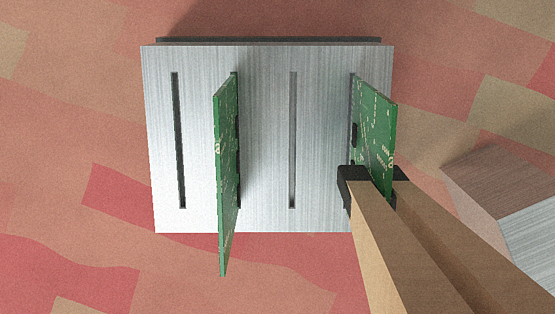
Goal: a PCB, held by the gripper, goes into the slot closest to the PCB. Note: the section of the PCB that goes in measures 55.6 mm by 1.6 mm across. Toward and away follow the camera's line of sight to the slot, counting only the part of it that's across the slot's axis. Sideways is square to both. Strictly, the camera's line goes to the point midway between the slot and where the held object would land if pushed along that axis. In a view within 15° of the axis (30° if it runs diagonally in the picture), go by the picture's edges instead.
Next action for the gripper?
It's lined up and straight, so guide it straight in.
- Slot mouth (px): [349, 143]
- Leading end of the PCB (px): [351, 147]
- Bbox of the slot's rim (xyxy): [344, 74, 355, 206]
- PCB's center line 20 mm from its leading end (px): [360, 163]
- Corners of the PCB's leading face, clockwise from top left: [352, 77], [357, 77], [350, 211], [346, 211]
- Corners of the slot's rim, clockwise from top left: [350, 74], [355, 74], [348, 206], [344, 206]
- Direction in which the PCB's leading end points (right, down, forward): [0.00, -0.29, 0.96]
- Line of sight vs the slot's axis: 17 degrees
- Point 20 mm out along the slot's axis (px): [357, 157]
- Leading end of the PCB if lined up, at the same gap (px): [351, 147]
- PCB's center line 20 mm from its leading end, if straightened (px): [360, 163]
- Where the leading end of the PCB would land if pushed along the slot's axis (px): [349, 143]
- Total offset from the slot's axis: 0 mm
